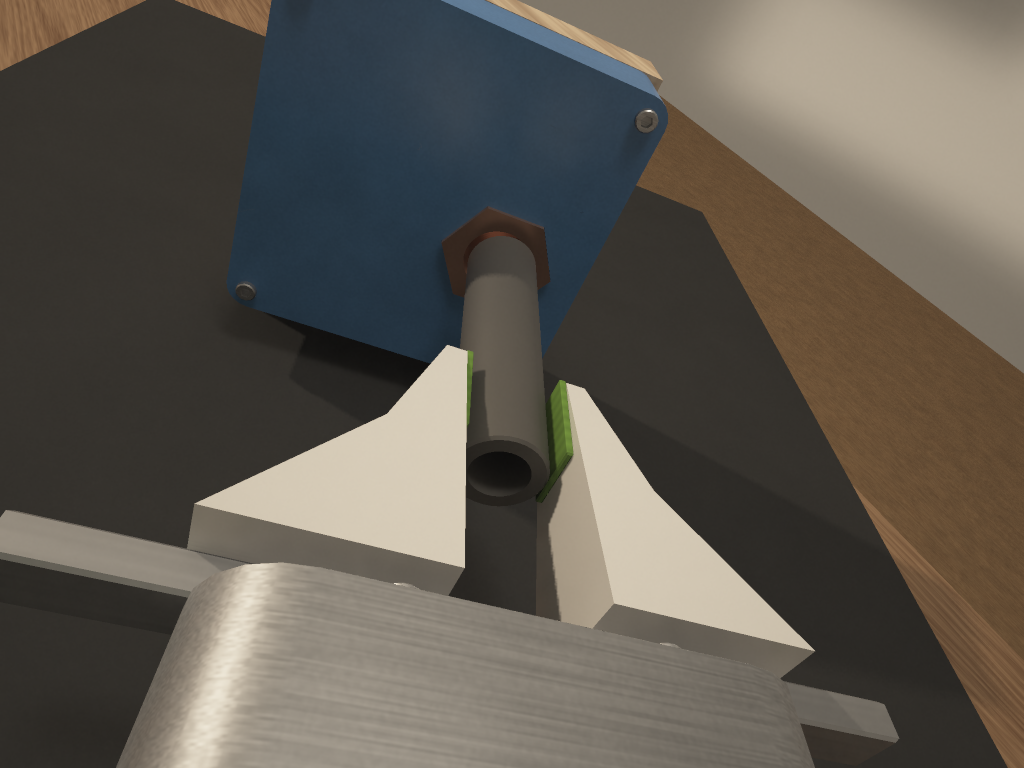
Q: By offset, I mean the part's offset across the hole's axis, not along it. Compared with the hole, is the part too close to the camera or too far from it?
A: Too close
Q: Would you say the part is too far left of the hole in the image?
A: No
